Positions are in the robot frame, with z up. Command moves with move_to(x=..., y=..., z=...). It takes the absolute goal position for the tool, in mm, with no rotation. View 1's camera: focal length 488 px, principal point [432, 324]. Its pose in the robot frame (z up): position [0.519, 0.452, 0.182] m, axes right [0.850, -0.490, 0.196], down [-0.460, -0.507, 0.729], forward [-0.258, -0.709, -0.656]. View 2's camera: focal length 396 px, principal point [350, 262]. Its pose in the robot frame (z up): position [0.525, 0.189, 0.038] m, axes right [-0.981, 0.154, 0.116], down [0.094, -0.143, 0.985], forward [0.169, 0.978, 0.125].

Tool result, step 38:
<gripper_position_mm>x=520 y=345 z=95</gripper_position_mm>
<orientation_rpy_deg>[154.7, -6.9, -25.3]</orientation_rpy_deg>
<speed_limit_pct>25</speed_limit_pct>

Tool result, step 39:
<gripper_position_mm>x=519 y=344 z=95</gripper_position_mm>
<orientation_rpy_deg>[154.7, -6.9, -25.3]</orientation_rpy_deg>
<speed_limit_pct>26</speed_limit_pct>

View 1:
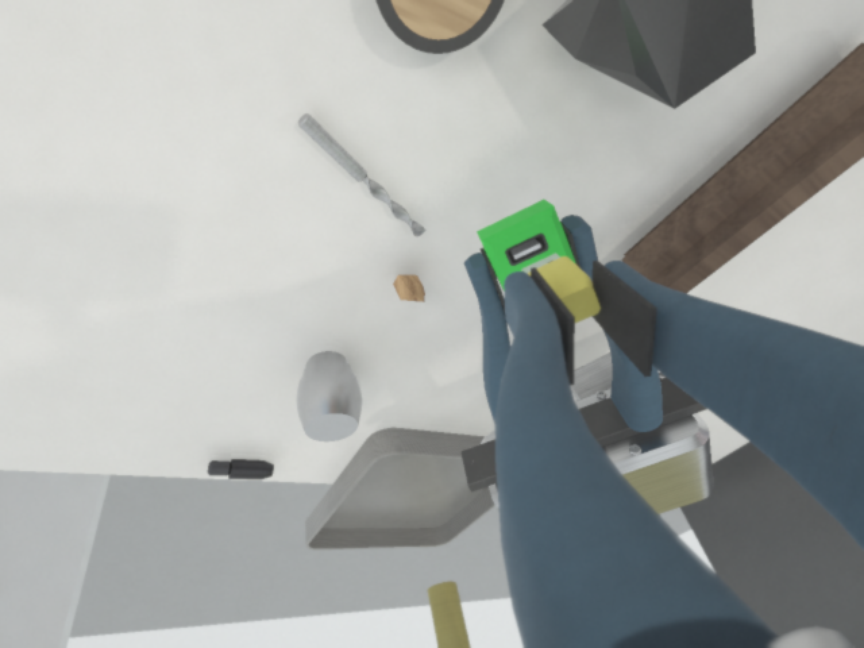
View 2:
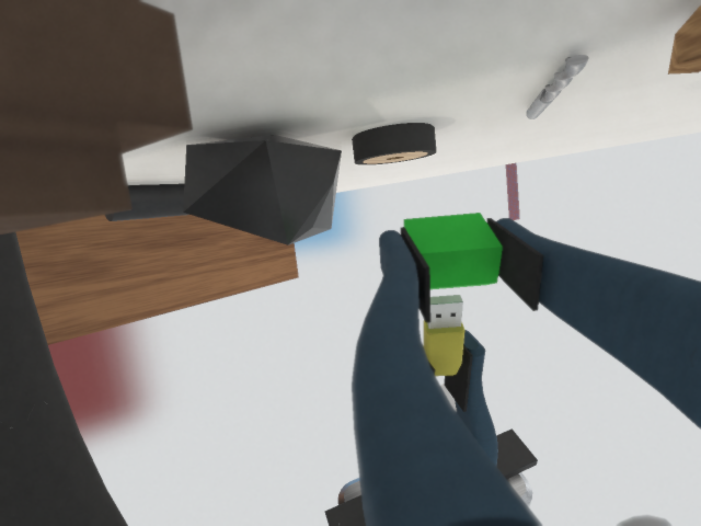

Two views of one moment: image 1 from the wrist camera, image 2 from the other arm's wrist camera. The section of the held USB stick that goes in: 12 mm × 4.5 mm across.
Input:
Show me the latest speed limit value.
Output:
26%

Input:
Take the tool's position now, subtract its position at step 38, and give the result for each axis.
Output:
x=-1 y=-1 z=0

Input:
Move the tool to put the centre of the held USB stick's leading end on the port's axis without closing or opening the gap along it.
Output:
move_to(x=518, y=347, z=93)
